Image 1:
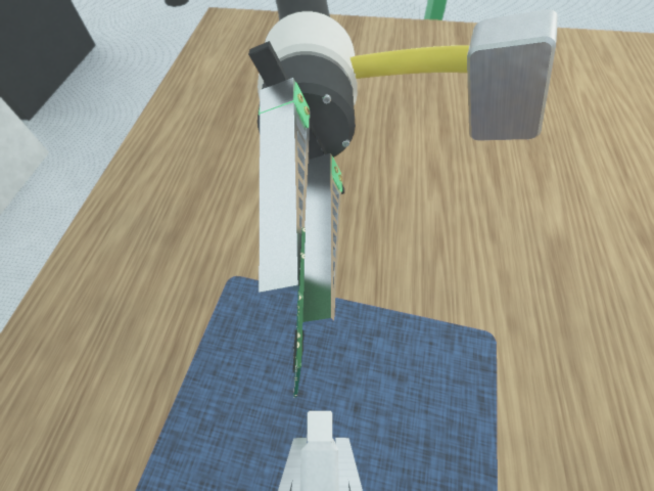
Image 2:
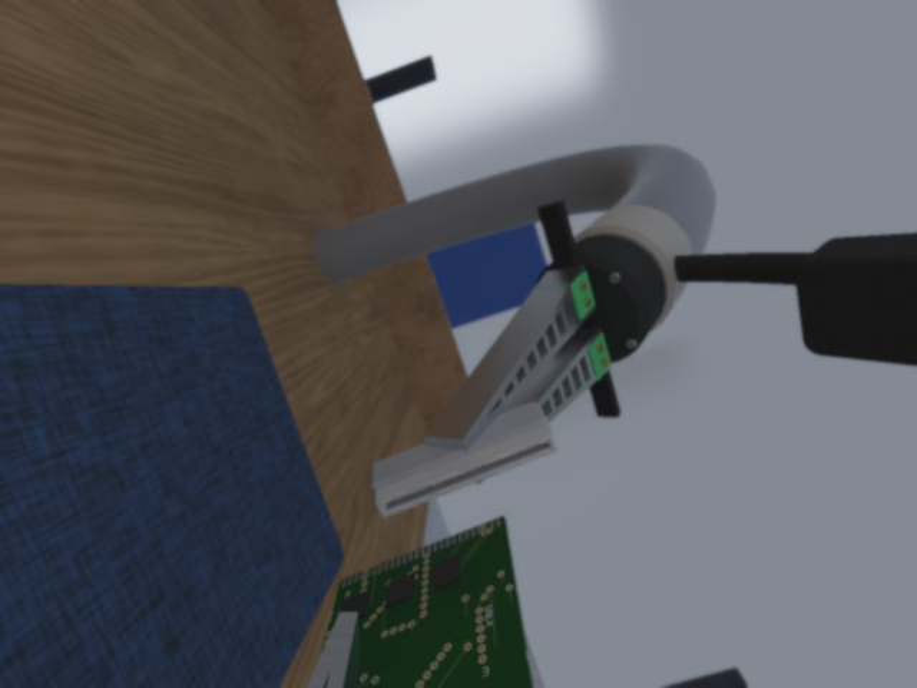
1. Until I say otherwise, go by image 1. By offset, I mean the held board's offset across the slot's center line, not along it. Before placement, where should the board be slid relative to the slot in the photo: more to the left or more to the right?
It should be slid more to the right.
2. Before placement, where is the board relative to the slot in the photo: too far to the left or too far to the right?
It's too far to the left.
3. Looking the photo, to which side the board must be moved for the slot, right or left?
Right
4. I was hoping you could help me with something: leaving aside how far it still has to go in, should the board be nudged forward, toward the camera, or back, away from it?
forward
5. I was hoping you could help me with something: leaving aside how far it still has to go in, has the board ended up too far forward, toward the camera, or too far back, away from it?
back
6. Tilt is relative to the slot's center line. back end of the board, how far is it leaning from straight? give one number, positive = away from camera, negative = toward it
+6.7°
